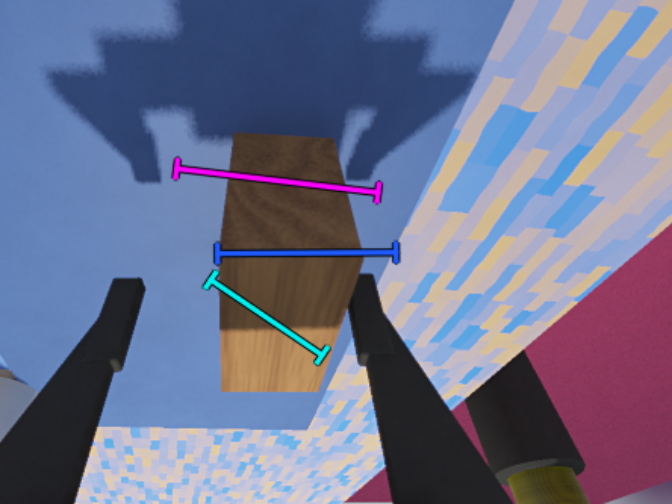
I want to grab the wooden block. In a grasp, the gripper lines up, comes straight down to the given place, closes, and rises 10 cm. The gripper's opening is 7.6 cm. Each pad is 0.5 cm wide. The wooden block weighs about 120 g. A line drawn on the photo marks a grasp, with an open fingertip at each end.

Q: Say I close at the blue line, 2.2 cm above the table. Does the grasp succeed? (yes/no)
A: yes
